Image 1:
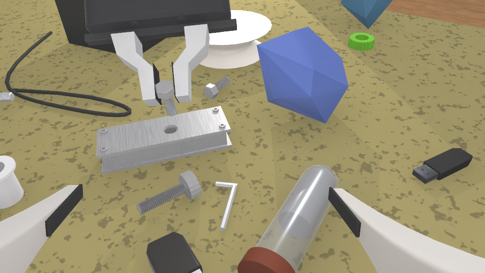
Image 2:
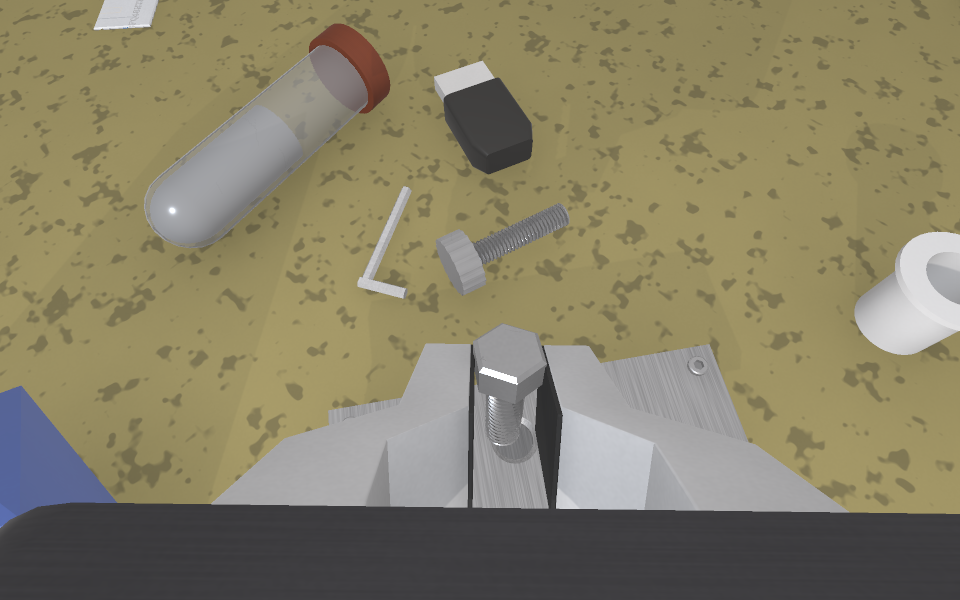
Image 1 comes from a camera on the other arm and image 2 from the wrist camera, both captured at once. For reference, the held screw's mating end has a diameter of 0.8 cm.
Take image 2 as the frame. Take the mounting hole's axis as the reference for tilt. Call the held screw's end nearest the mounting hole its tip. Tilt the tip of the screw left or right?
Right
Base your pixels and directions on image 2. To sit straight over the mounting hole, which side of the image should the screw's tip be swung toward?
Right
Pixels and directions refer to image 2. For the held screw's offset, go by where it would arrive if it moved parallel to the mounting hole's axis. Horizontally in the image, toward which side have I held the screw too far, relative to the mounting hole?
The left.
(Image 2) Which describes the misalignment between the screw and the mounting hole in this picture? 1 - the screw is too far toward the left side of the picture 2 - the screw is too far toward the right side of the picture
1
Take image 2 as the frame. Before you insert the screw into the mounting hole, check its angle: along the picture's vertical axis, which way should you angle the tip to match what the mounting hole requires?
Up
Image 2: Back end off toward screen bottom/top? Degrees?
Toward screen top, 16°
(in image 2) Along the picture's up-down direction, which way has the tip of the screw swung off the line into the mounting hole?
Downward
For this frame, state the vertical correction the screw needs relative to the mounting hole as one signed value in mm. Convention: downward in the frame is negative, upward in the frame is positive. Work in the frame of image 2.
+1.4 mm
